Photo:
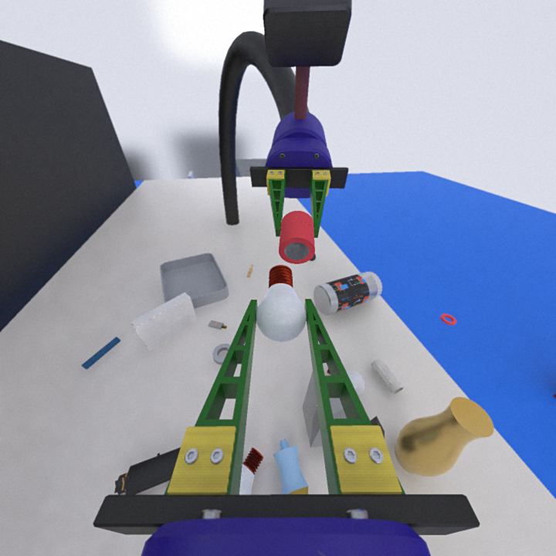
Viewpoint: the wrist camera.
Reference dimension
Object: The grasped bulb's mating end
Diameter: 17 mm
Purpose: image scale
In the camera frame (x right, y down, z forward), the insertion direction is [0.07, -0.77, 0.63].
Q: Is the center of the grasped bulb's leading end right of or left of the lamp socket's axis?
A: Left

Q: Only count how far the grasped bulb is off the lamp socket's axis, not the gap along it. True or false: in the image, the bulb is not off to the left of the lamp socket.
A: False

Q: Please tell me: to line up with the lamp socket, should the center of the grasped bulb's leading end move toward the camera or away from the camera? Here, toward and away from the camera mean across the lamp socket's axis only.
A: Toward

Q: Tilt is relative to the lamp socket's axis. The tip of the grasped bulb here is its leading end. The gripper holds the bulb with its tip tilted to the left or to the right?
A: The tip is tilted to the left.

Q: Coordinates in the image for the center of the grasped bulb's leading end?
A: (280, 272)

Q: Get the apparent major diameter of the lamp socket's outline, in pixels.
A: 24 px

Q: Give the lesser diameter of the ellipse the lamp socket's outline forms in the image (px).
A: 18 px

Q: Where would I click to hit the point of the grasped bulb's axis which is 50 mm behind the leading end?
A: (281, 337)

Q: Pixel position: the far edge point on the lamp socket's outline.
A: (295, 260)

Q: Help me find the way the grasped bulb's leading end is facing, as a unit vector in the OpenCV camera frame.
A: [0.00, -0.77, 0.64]

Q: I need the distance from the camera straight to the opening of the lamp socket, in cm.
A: 15.6 cm

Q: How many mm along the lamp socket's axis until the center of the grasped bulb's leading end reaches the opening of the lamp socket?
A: 11 mm

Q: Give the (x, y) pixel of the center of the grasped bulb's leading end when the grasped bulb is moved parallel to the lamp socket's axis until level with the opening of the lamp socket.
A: (281, 260)
